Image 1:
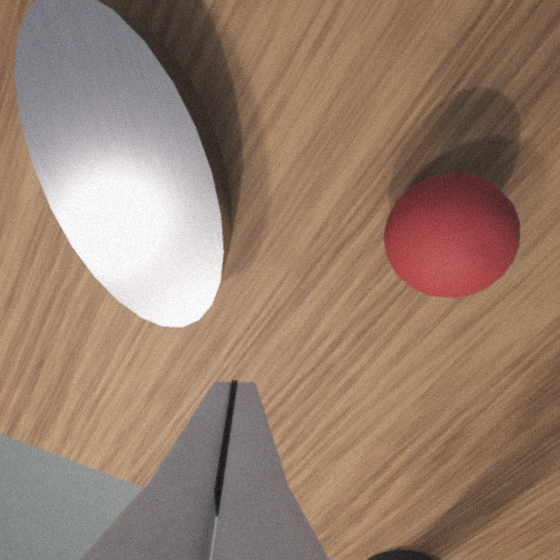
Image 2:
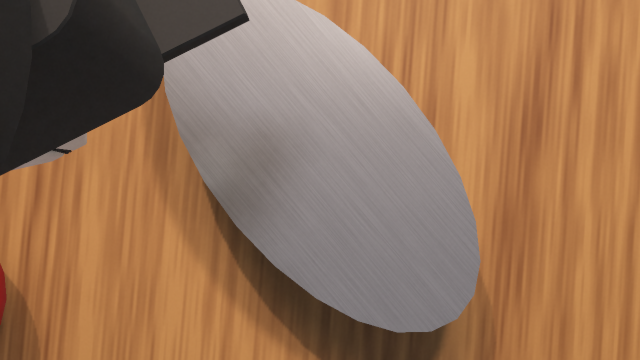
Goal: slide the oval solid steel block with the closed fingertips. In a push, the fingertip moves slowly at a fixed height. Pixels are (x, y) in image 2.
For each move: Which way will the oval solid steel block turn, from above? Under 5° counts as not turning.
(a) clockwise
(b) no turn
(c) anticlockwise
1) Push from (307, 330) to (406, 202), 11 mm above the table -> c
